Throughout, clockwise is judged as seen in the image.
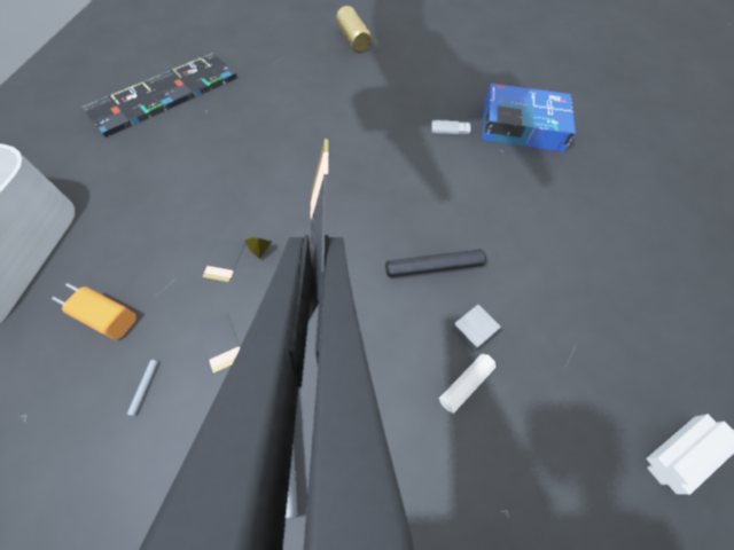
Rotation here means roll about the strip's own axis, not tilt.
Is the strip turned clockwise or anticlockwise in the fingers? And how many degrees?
Clockwise, 13.9°
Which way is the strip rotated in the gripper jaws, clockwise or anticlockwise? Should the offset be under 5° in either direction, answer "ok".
Clockwise
